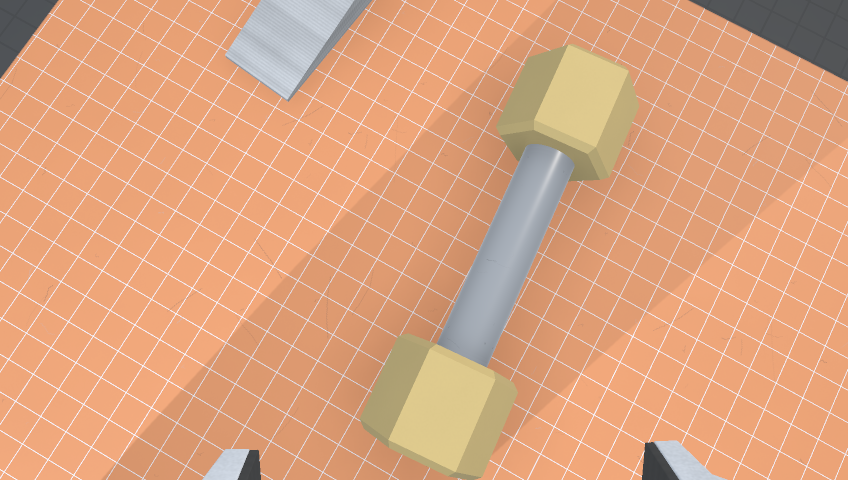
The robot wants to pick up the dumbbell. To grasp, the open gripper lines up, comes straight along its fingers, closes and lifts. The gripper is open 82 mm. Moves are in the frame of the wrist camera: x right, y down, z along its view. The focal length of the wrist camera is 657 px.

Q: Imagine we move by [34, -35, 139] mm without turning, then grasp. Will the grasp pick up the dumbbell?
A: No

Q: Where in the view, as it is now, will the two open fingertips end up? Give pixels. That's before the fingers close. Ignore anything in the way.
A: [421, 272] and [613, 270]

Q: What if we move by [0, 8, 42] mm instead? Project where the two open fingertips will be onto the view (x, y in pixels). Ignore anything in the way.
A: [298, 445] and [592, 440]

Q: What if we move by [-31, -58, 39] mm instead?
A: [182, 205] and [482, 202]

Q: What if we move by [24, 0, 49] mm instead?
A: [387, 410] and [669, 405]

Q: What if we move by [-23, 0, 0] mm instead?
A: [153, 470] and [537, 462]

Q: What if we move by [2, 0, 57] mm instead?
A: [314, 403] and [586, 398]

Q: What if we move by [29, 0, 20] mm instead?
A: [398, 441] and [731, 435]

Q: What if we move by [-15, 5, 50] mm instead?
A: [252, 427] and [534, 422]
